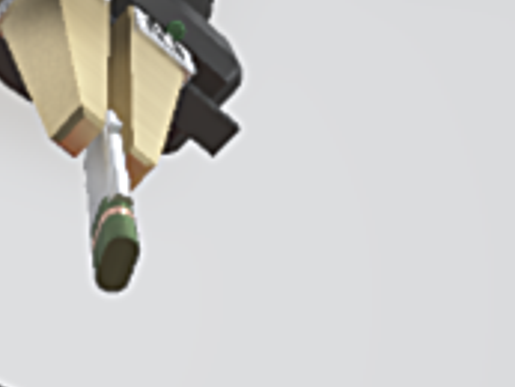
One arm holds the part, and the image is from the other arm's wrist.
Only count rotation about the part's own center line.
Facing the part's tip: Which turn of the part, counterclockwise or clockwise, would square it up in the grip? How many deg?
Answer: 24 deg clockwise
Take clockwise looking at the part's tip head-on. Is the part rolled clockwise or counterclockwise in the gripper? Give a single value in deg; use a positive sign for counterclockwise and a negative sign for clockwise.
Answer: 24
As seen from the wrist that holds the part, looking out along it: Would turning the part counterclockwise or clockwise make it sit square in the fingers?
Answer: Counterclockwise
